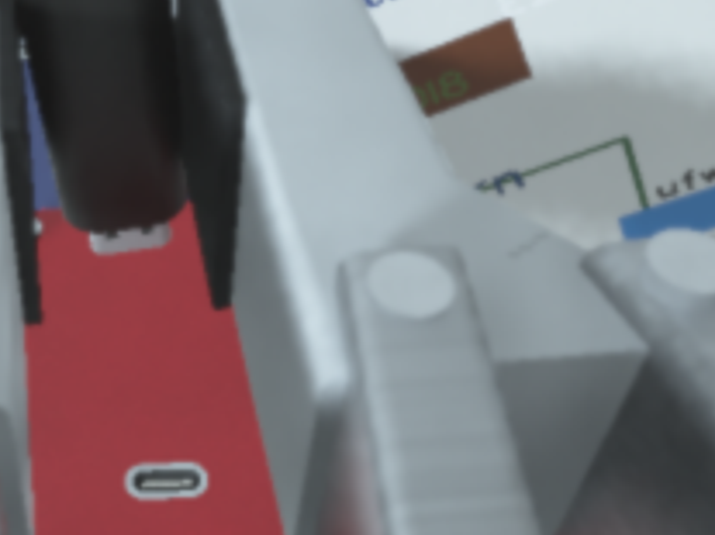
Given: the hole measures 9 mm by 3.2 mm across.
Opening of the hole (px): (166, 480)
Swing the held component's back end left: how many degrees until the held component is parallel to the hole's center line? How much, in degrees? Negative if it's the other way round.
-4.4
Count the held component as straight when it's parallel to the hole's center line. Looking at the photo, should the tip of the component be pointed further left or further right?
It should be pointed further left.
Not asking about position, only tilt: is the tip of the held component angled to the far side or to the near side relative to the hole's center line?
Far side
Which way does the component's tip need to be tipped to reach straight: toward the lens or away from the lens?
Toward the lens, by 7.4°.
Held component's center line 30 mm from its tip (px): (98, 39)
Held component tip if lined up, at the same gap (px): (170, 245)
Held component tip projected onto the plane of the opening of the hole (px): (135, 476)
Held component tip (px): (131, 241)
